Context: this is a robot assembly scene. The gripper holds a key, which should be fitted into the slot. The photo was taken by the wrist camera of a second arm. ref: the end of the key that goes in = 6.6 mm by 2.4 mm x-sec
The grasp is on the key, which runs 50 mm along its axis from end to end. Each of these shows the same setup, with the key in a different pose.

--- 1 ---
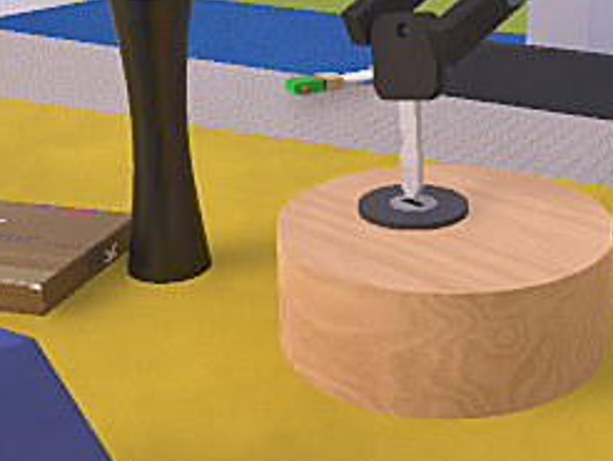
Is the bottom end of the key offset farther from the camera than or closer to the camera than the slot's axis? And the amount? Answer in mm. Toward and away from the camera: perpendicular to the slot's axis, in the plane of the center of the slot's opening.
Farther, 3 mm

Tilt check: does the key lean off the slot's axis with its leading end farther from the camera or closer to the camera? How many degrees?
Closer, 14 degrees

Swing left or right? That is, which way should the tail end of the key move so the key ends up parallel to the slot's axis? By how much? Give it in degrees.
Right, 3 degrees
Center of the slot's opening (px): [413, 202]

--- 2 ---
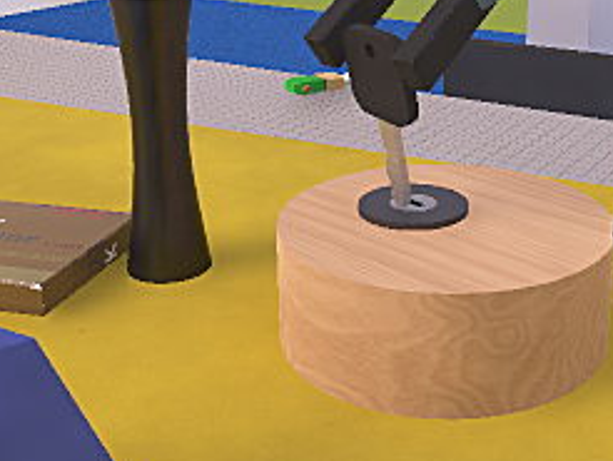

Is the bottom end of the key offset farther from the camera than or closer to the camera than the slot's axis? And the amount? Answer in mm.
Closer, 3 mm

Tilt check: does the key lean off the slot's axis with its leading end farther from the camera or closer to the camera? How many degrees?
Farther, 10 degrees

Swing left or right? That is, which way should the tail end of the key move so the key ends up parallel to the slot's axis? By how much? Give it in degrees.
Right, 9 degrees
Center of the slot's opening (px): [413, 202]

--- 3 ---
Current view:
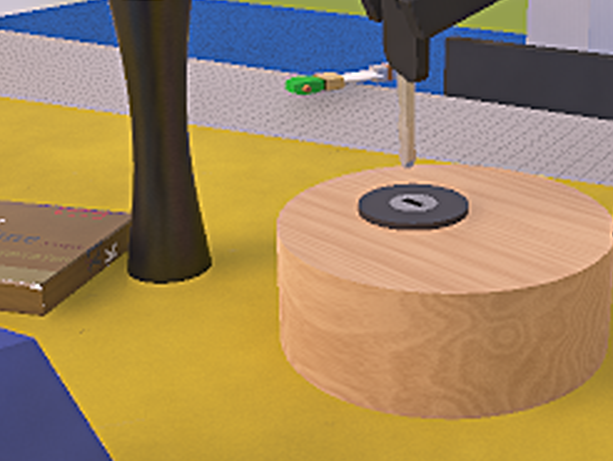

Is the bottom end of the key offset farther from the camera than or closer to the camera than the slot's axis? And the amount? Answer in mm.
Farther, 1 mm

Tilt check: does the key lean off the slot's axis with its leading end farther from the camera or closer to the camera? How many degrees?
Farther, 6 degrees

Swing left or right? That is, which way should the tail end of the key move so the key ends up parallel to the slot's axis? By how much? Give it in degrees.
Right, 1 degree
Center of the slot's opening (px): [413, 202]

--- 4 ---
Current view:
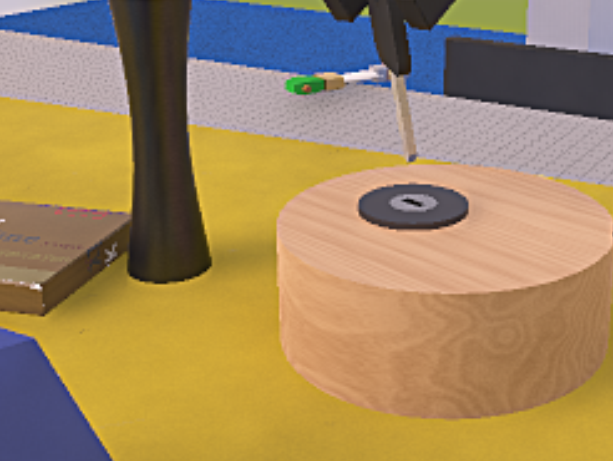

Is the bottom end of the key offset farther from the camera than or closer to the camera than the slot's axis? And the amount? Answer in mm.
Farther, 1 mm

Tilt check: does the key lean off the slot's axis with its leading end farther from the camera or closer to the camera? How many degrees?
Farther, 5 degrees

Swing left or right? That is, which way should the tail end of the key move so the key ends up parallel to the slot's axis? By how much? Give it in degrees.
Right, 9 degrees
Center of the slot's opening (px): [413, 202]

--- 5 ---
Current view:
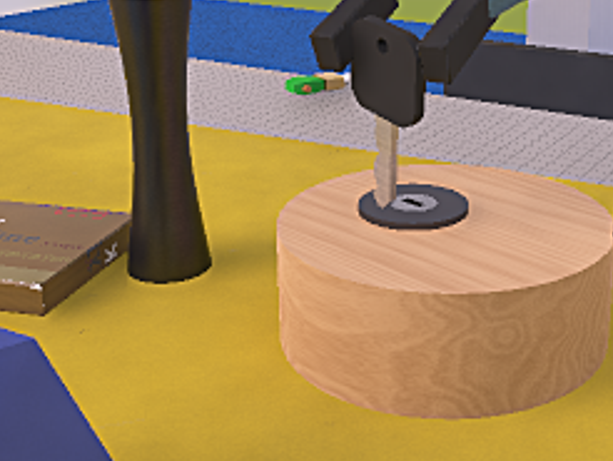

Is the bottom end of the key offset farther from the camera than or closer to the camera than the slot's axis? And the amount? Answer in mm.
Closer, 8 mm

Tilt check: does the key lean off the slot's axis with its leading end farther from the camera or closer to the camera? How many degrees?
Farther, 11 degrees

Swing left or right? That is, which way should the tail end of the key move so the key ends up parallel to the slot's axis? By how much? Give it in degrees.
Left, 1 degree
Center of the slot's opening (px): [413, 202]

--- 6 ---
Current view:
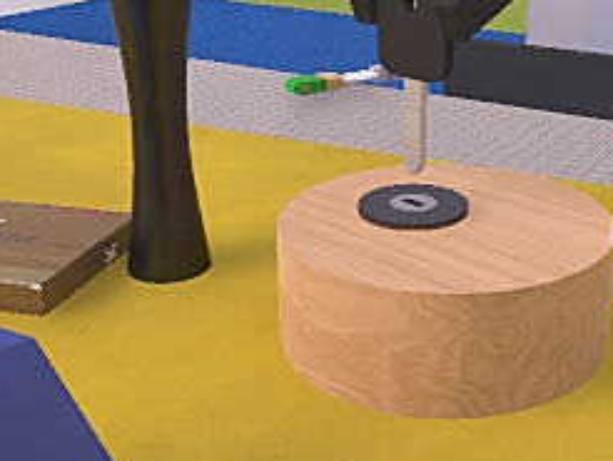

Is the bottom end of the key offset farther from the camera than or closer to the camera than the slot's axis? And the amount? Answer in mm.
0 mm

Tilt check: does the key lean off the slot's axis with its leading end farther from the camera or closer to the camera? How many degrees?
0 degrees

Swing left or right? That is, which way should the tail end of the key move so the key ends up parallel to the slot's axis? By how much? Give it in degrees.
0 degrees
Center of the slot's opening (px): [413, 202]

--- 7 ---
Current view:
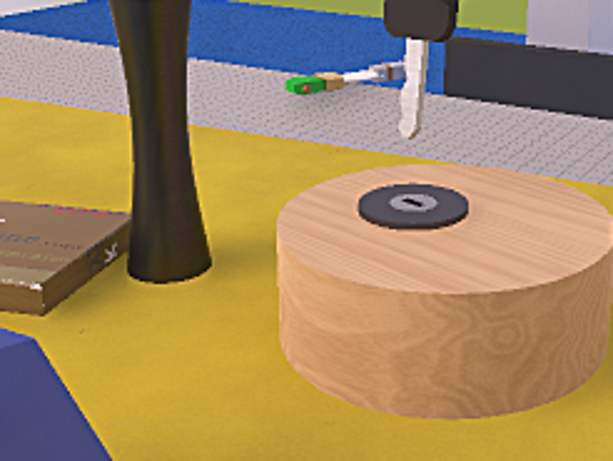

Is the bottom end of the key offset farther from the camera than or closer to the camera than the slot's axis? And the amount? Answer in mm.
Farther, 2 mm

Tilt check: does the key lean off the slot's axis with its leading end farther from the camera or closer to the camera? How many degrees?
Closer, 10 degrees

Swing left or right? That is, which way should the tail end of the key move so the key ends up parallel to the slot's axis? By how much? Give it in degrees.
Left, 5 degrees
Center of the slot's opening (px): [413, 202]

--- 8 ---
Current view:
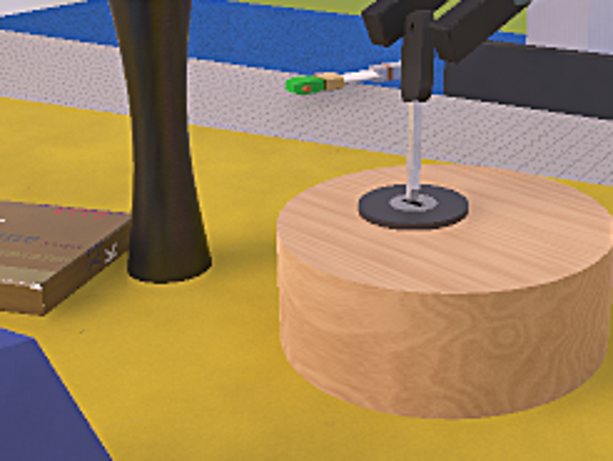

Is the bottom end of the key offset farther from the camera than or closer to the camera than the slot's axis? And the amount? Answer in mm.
Closer, 3 mm

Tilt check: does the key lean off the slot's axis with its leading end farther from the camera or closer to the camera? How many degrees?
Closer, 18 degrees

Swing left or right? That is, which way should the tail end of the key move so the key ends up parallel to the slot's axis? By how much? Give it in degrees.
Left, 2 degrees
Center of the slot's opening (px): [413, 202]
